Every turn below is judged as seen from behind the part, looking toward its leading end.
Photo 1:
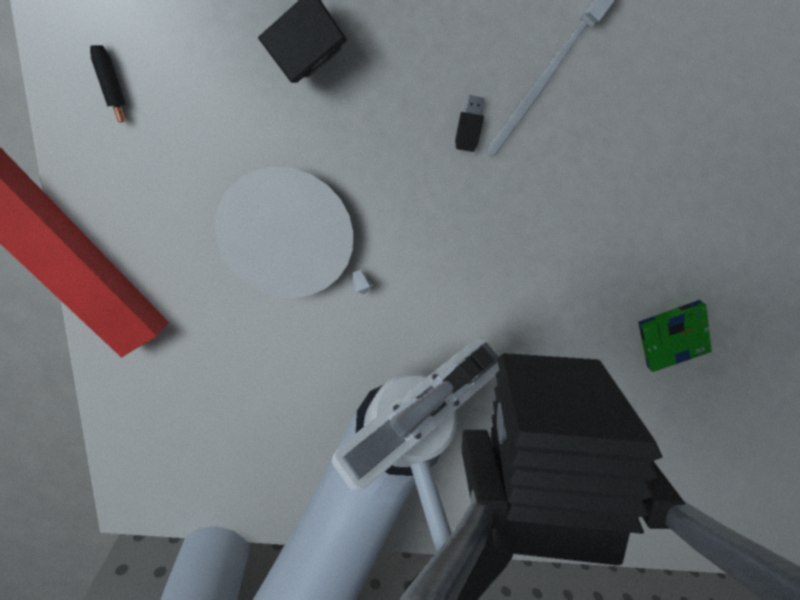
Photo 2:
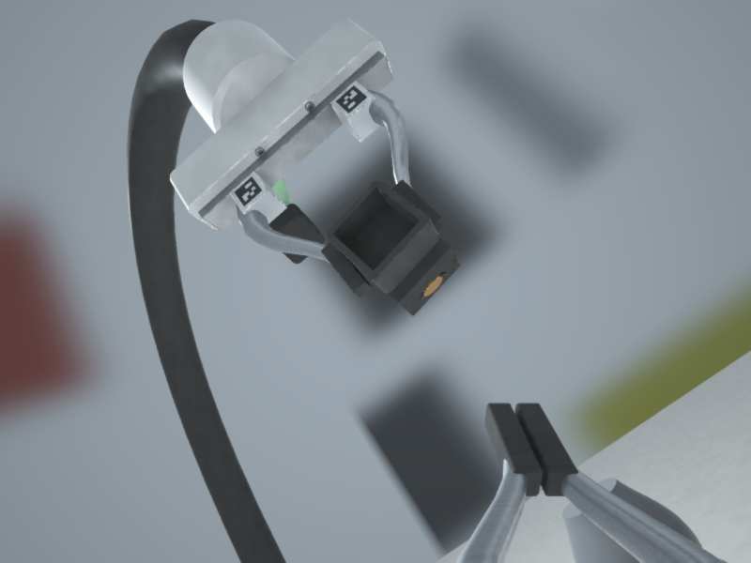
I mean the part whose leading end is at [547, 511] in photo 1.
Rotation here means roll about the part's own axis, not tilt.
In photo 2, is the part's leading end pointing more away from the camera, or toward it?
toward
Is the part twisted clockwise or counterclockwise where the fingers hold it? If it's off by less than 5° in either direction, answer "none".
clockwise
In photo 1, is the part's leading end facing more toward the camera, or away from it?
away
